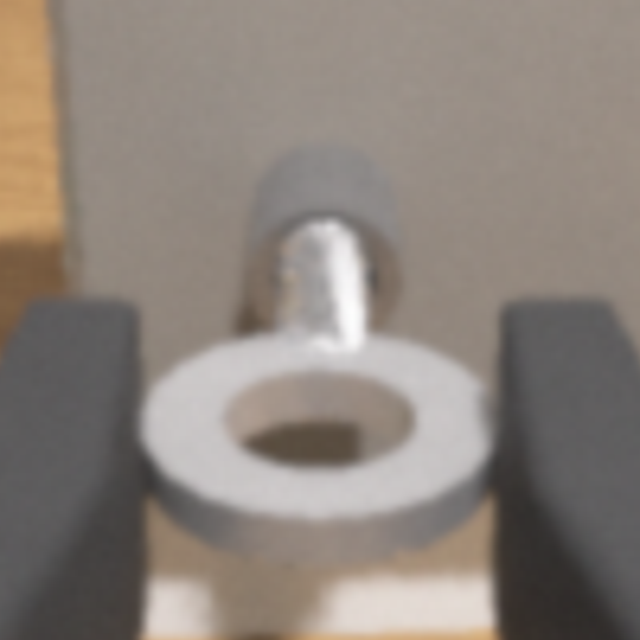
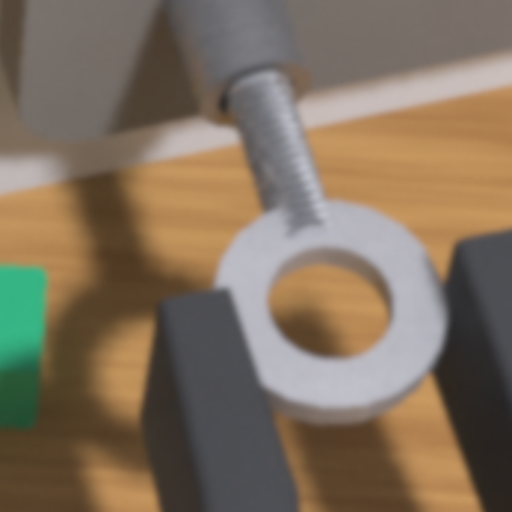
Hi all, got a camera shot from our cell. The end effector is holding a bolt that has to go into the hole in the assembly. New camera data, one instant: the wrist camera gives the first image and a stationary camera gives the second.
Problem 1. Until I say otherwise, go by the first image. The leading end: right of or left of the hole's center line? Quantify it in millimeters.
Left, 0.1 mm
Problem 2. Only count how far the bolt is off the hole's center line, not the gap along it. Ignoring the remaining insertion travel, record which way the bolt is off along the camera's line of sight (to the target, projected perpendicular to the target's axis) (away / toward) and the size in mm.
Toward, 1.6 mm
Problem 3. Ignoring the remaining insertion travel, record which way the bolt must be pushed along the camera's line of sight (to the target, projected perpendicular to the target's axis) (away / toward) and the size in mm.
Away, 1.6 mm
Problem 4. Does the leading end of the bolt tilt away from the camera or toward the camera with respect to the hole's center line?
Toward
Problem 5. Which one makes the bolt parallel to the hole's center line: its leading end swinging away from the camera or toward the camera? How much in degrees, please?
Away, 3°
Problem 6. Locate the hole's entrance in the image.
[325, 280]
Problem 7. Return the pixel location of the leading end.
[323, 261]
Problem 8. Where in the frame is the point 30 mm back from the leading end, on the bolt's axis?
[318, 510]
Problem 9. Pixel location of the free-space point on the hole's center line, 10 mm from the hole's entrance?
[324, 347]
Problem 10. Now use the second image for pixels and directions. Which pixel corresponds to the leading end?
[257, 88]
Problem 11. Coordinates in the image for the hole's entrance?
[255, 95]
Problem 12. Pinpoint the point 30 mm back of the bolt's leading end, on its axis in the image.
[349, 381]
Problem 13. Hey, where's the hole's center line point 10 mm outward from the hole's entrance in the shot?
[287, 187]
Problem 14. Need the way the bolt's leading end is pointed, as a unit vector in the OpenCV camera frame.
[-0.23, -0.88, 0.40]
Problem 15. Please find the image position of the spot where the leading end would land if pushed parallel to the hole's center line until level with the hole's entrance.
[256, 85]
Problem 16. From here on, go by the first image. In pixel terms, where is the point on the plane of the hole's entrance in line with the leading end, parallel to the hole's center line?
[323, 259]
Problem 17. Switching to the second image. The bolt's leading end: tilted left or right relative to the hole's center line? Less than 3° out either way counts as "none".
none
